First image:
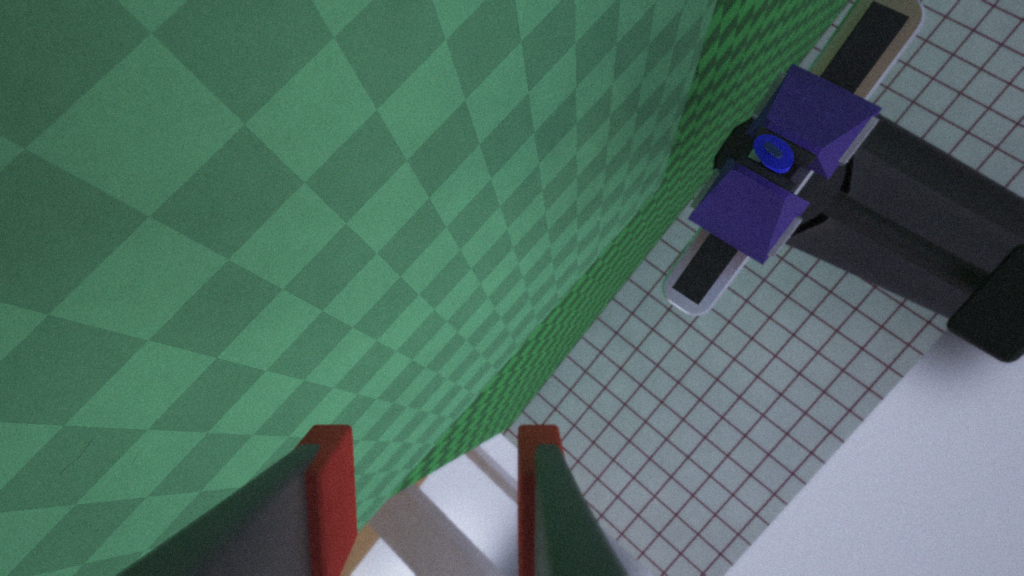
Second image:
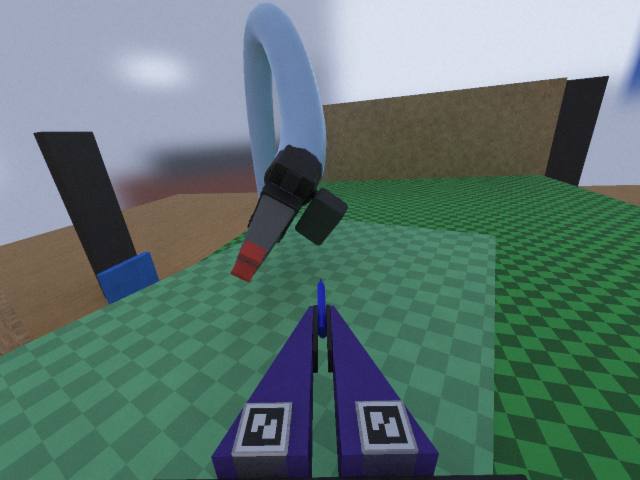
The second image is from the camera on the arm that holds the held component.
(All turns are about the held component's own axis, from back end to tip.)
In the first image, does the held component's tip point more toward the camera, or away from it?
Toward
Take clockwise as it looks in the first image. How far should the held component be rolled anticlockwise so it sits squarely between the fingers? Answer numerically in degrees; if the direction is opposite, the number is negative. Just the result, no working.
+8
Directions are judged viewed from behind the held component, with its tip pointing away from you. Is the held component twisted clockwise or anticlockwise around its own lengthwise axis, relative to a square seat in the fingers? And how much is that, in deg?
Anticlockwise, 8°
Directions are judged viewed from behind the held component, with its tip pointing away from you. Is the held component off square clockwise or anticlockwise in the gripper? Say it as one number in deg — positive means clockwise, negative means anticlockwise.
-8
